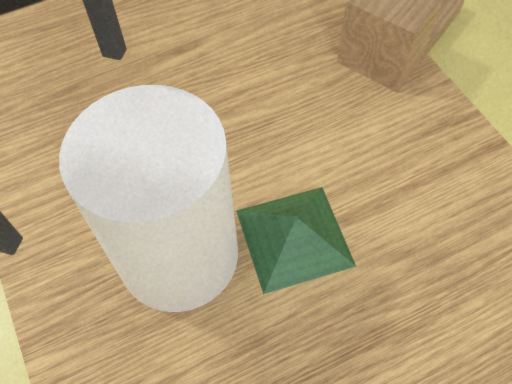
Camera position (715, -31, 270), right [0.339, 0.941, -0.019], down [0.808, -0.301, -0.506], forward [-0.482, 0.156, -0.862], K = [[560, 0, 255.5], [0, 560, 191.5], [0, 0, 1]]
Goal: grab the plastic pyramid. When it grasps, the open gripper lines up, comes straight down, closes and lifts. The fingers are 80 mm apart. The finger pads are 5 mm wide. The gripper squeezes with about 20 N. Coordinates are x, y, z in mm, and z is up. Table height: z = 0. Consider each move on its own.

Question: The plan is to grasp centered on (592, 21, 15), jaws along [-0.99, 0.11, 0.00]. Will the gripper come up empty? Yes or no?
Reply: Yes

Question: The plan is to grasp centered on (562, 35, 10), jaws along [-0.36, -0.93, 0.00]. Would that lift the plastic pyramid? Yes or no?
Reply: No

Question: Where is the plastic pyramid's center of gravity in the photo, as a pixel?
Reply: (294, 232)
